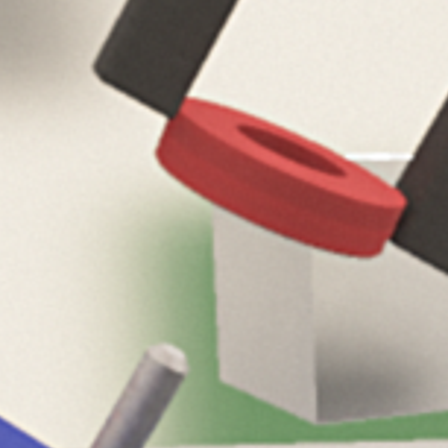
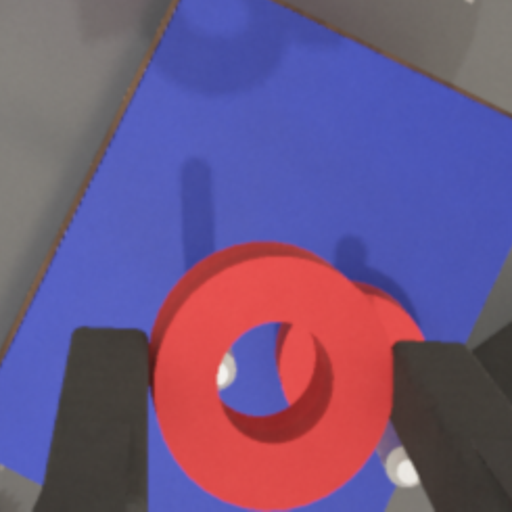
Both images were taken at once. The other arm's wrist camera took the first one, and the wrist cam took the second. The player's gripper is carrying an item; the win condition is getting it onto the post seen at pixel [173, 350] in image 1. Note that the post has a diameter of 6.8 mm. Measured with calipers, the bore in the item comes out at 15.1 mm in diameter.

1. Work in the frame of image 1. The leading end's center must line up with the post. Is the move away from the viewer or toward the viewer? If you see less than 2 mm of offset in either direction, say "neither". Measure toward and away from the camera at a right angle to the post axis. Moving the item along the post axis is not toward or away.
away
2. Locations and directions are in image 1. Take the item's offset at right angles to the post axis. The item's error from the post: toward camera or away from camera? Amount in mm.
Toward camera, 15.4 mm.
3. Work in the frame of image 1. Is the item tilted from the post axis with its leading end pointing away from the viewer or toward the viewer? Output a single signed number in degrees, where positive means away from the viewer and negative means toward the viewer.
4
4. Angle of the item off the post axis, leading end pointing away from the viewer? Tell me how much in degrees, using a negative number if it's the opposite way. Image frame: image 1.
4
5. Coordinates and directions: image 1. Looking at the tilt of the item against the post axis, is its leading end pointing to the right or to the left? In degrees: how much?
right, 7 degrees
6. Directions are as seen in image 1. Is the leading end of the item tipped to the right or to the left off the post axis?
right
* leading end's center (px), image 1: [269, 202]
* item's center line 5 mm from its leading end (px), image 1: [284, 166]
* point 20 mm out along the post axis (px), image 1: [243, 230]
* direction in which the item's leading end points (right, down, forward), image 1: [-0.41, 0.86, 0.30]
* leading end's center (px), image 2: [261, 358]
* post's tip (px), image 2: [216, 373]
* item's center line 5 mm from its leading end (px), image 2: [271, 374]
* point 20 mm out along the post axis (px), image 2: [227, 440]
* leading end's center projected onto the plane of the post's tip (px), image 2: [239, 283]
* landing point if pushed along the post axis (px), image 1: [164, 380]
